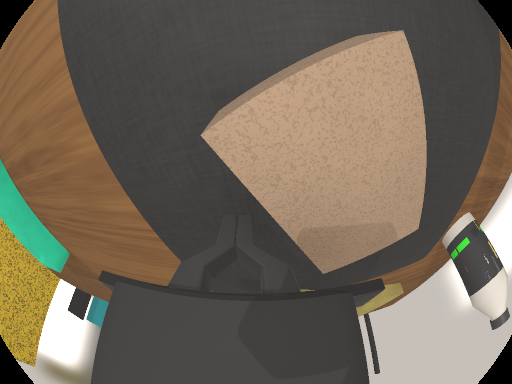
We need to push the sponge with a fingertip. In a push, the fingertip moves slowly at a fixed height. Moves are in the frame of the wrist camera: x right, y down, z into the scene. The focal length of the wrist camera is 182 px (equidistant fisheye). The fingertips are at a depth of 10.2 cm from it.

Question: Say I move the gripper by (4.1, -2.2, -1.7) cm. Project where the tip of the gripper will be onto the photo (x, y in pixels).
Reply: (320, 185)

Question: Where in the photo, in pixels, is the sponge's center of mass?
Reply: (349, 179)

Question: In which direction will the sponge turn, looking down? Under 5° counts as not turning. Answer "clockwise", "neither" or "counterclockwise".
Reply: neither

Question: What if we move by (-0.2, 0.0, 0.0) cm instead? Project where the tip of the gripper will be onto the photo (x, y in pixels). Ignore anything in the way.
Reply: (235, 224)
